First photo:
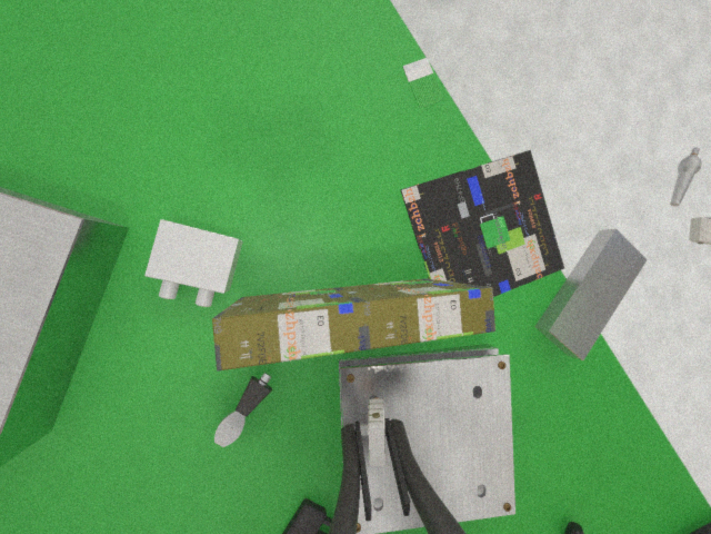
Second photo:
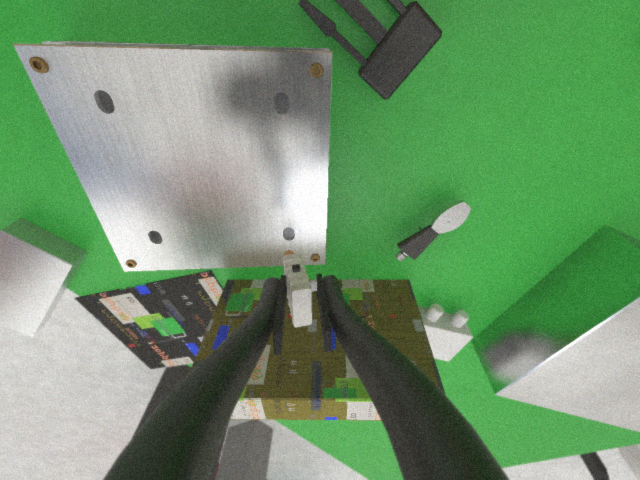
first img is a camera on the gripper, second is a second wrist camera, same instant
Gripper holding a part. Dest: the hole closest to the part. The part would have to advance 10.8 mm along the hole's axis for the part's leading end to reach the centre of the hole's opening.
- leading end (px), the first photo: (376, 402)
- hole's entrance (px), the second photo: (288, 234)

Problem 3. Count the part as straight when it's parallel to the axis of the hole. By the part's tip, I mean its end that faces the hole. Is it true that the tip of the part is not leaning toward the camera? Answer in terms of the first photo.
No

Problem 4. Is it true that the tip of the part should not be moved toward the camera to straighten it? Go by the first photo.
Yes

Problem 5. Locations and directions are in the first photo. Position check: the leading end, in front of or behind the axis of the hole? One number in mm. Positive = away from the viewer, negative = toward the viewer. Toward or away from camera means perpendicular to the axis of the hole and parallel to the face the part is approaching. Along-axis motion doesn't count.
-4.0

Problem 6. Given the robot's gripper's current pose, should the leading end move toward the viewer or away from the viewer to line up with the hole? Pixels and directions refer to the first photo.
away

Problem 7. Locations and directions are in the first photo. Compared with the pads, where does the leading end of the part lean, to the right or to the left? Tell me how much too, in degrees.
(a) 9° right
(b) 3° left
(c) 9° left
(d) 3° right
a

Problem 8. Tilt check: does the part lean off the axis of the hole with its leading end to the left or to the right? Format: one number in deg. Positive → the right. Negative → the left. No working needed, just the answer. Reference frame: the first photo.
10

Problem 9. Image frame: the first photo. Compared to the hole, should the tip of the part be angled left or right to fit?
Left.
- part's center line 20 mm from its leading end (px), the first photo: (376, 426)
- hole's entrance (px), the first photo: (373, 401)
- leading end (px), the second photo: (288, 255)
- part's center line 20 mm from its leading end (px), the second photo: (296, 283)
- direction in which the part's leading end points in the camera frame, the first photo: [0.04, -0.10, 0.99]

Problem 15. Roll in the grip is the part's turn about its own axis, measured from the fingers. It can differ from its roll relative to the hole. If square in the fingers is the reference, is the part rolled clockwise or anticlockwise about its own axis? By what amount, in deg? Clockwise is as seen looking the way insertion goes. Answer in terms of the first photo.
0°
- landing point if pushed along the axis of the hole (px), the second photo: (289, 241)
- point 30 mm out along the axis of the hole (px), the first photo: (383, 430)
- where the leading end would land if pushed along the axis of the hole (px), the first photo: (373, 394)
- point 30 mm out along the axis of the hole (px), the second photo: (287, 278)

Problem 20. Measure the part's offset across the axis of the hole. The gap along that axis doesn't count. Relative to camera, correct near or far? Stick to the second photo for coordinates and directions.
Near

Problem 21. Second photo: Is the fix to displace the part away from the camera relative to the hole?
No

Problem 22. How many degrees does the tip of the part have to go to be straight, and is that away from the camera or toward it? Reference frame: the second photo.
6°, toward the camera

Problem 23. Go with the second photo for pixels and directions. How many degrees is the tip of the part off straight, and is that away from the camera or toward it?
6°, away from the camera
